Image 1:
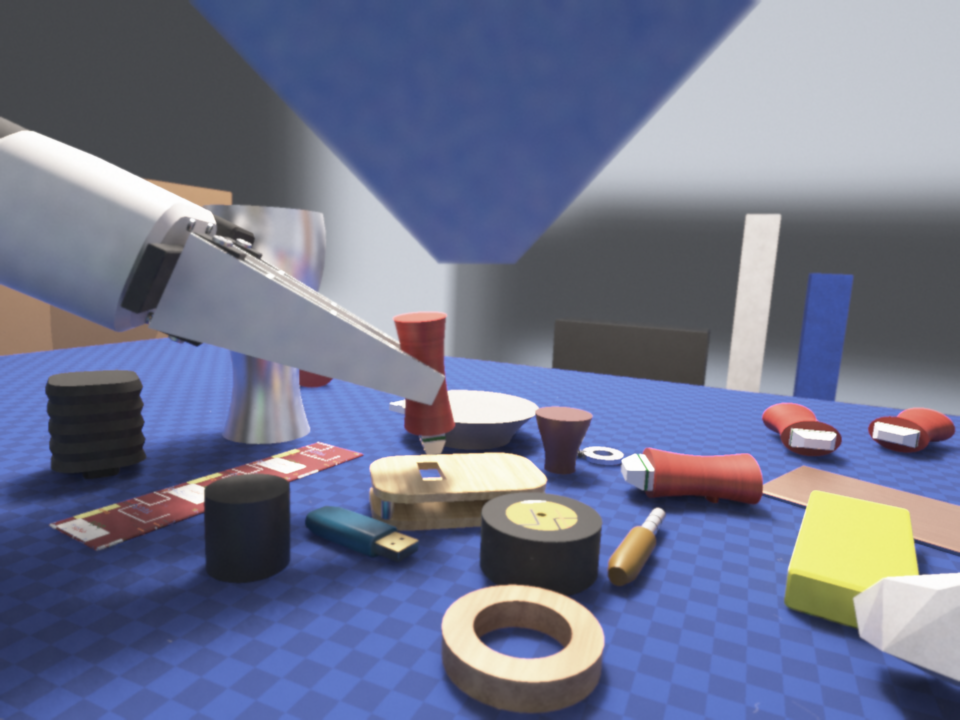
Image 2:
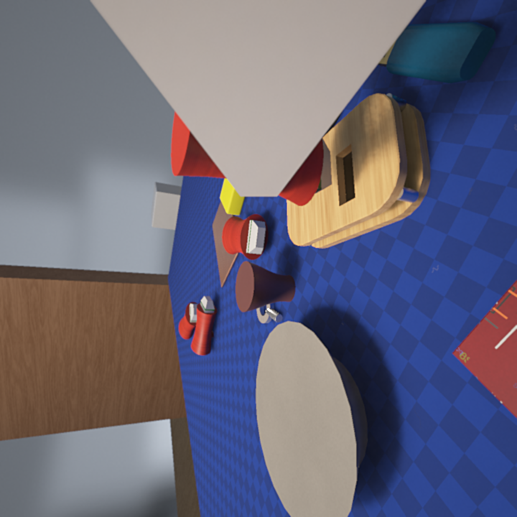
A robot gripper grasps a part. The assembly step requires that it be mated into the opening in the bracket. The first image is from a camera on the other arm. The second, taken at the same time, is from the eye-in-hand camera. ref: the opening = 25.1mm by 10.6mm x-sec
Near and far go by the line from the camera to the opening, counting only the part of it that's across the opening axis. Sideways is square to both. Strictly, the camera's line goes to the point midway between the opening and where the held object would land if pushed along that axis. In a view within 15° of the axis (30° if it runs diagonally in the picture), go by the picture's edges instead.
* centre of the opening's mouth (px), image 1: [430, 470]
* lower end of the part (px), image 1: [431, 449]
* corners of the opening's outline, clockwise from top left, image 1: [415, 461], [437, 461], [446, 479], [423, 480]
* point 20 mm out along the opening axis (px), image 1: [432, 428]
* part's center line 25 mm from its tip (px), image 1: [426, 397]
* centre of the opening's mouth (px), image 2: [345, 175]
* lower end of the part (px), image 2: [326, 170]
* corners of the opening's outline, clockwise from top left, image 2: [335, 155], [351, 143], [355, 197], [339, 206]
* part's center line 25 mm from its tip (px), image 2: [277, 154]
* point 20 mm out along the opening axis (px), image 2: [306, 166]
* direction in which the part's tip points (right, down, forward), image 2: [0.86, 0.11, 0.50]
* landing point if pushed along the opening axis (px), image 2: [345, 175]
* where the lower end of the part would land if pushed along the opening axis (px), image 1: [430, 470]

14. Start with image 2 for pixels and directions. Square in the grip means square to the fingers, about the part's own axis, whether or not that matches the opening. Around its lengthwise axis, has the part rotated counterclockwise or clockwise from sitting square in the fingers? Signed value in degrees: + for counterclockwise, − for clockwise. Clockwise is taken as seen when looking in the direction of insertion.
0

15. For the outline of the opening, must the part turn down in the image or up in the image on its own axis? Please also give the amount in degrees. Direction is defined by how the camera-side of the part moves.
1° up

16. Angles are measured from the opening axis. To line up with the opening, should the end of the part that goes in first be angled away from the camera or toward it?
toward

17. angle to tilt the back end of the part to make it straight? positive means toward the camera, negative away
-6°

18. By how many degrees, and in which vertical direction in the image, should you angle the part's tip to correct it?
4° up

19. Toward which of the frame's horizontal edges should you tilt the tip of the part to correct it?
Toward the top edge
